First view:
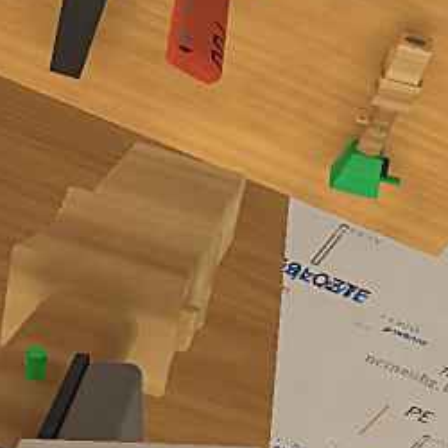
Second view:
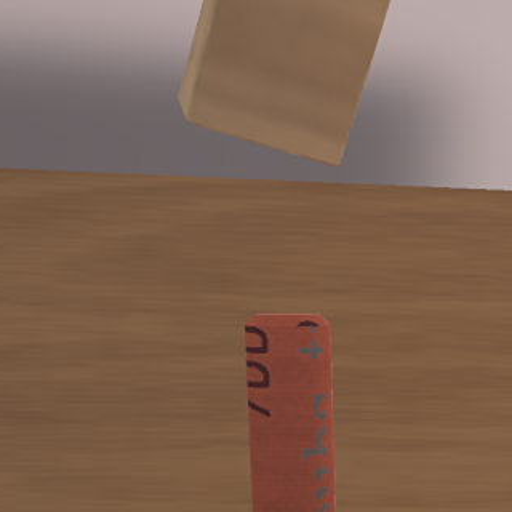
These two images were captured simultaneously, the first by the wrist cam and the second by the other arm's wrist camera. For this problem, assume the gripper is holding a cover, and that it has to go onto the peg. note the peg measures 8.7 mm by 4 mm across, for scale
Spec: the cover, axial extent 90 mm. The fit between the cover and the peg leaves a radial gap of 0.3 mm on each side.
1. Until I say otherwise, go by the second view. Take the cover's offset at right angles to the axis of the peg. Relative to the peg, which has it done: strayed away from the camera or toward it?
away

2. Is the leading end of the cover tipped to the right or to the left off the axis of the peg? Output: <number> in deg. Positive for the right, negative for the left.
-17

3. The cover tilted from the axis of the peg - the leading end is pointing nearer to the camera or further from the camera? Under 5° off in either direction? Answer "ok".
Further

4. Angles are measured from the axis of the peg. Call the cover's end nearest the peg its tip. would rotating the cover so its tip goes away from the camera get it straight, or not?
no

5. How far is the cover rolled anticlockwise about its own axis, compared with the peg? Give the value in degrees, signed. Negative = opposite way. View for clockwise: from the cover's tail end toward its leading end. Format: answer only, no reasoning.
27

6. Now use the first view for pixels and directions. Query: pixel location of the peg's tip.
[193, 69]

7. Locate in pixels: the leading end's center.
[184, 192]

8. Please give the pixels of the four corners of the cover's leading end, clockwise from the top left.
[136, 139], [247, 173], [231, 244], [123, 210]

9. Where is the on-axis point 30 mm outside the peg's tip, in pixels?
[172, 224]

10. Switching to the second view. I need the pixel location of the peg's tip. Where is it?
[287, 314]

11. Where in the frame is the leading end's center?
[257, 134]

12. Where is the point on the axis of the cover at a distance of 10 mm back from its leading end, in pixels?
[284, 39]

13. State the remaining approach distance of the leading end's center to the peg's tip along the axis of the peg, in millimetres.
18.4 mm

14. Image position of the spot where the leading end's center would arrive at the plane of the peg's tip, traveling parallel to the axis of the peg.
[264, 310]

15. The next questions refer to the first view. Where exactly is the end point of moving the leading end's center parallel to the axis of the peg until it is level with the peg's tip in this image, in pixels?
[195, 102]

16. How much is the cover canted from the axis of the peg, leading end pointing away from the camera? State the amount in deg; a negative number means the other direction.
18

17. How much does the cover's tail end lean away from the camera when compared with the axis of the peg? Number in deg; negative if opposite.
-18
